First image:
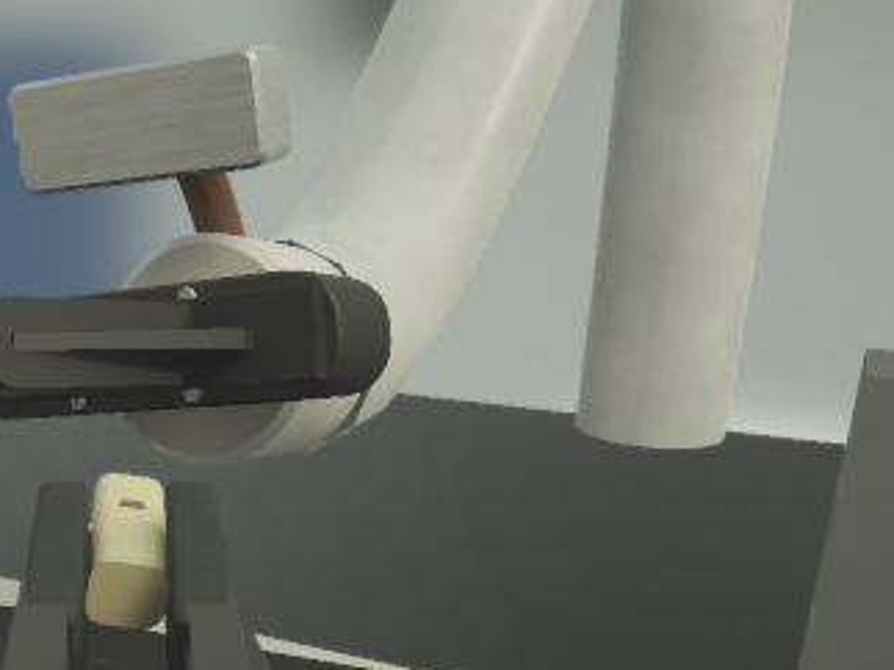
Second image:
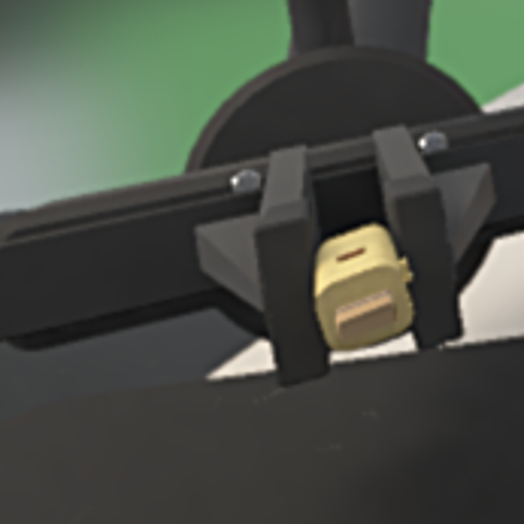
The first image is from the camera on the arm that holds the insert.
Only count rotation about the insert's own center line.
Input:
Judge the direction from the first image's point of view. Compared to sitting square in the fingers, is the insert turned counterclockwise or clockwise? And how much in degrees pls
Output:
Clockwise, 8 degrees

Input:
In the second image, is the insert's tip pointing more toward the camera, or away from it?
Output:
Toward
